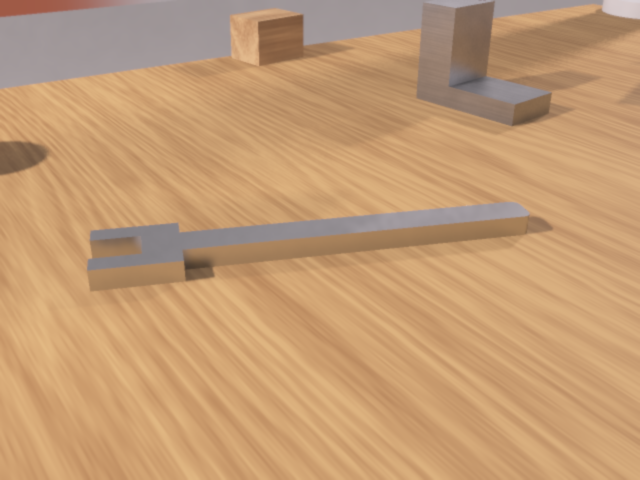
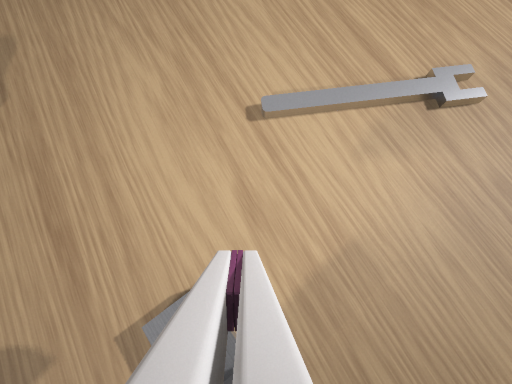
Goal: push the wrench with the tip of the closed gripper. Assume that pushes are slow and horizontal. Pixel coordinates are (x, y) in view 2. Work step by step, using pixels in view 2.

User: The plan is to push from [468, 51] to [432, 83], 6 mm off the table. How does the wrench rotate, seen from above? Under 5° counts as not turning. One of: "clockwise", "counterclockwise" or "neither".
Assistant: Center of mass: [380, 94]
Looking along the push, its line passes 24 mm left of the center of mass.
Pushing on the left turns it clockwise.
Answer: clockwise
